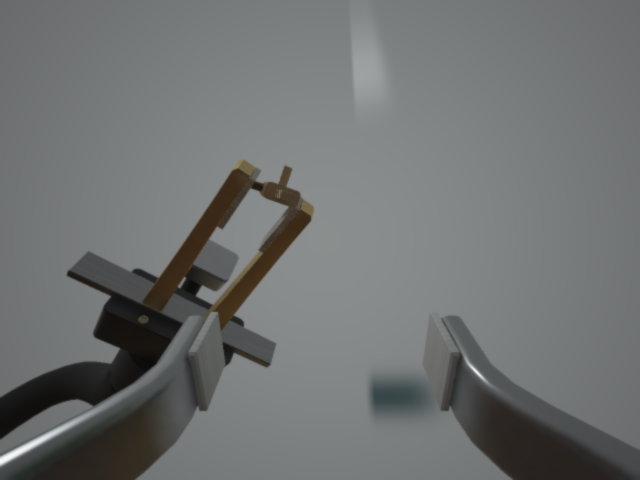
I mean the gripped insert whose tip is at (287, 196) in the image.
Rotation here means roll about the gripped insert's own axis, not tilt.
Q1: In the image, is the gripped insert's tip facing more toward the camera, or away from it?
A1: Toward
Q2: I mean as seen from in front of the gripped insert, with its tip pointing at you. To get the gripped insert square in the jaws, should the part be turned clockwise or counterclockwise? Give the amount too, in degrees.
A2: 14 deg clockwise
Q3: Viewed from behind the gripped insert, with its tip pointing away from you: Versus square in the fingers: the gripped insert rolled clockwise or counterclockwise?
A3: Clockwise
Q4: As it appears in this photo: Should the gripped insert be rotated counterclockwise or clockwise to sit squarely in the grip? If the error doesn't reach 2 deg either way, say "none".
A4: Clockwise
